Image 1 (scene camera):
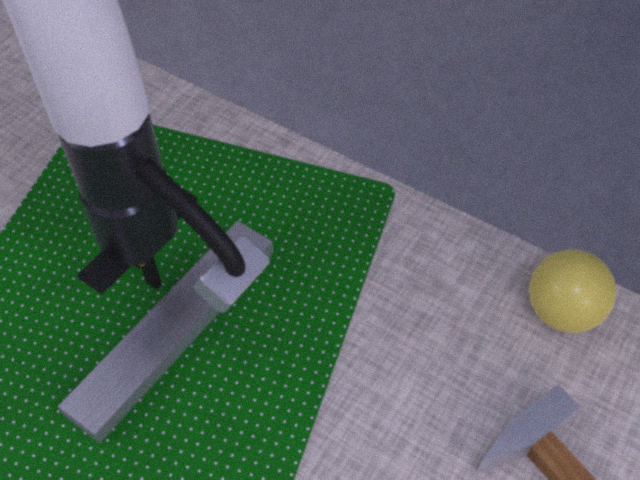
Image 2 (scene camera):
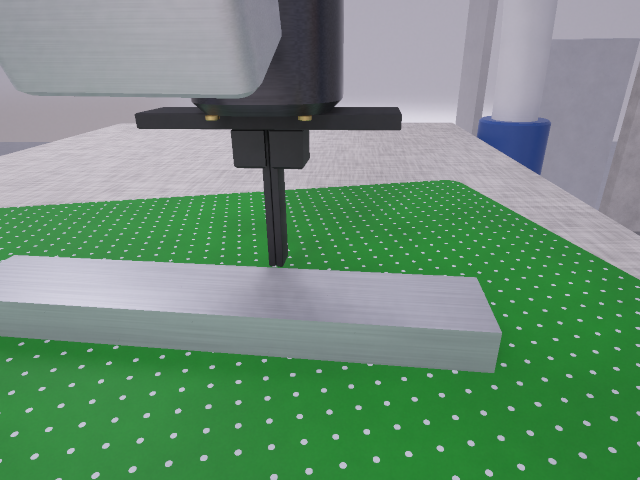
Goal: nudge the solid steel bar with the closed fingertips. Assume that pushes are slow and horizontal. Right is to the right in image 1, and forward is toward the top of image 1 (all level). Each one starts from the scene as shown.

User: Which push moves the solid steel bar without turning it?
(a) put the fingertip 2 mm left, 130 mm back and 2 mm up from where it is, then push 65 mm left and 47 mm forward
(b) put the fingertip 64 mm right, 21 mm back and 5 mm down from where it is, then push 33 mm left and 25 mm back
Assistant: (b)
